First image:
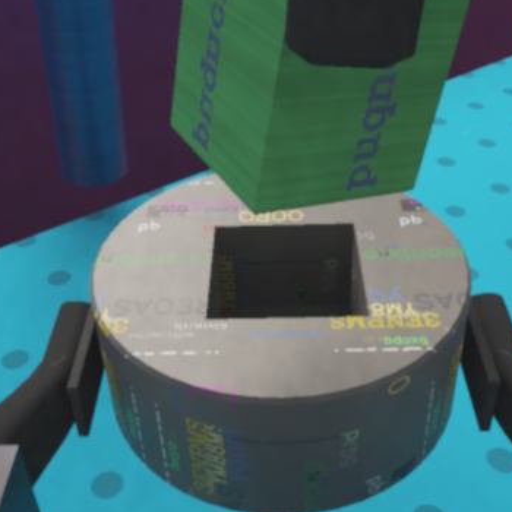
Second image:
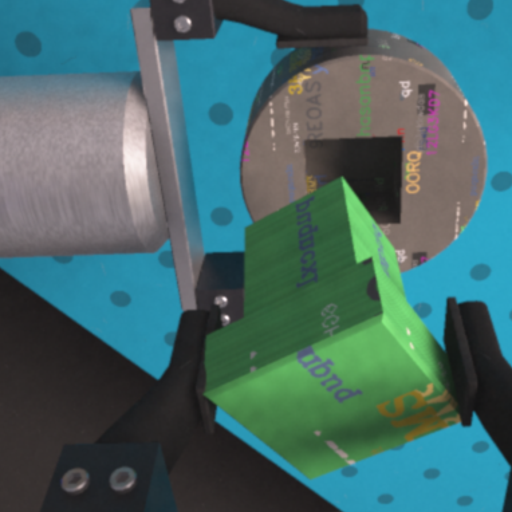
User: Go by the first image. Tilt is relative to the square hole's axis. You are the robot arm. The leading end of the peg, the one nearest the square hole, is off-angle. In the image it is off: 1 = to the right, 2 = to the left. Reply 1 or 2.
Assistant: 2

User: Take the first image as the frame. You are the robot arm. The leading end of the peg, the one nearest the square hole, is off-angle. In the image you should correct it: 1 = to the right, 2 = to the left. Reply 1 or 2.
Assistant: 1

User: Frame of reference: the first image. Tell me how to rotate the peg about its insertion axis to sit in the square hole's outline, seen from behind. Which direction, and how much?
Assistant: Clockwise, 29 degrees

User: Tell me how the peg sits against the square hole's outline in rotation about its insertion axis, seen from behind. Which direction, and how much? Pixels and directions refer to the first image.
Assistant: Counterclockwise, 29 degrees

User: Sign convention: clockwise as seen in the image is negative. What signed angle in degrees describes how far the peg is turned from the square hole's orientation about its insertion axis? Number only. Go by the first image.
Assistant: 29

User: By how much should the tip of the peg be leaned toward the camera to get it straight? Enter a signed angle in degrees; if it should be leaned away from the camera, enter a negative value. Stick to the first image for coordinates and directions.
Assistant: -4°

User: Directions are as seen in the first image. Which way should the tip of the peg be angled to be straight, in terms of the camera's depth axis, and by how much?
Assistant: Away from the camera, 4°

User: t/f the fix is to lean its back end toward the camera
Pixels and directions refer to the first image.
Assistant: true

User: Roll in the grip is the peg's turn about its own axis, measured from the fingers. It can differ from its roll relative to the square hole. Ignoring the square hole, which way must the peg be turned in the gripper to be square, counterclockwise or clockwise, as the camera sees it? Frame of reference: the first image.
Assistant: It must be turned clockwise in the gripper.

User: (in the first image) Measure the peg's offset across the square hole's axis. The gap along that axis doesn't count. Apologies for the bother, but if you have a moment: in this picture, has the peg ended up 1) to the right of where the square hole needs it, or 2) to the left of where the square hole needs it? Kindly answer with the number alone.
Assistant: 1

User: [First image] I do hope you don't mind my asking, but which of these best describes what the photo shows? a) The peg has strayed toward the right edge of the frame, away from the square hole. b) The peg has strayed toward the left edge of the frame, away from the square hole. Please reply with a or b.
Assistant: a

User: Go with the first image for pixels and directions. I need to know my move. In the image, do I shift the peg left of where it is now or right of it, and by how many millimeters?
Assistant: Left of it, 0.7 mm

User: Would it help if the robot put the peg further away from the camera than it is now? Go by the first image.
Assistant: Yes

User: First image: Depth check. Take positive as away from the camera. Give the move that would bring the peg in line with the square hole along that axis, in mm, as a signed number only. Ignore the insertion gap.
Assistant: +10.3

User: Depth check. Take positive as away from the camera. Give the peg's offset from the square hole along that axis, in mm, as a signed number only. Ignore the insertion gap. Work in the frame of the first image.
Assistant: -10.3
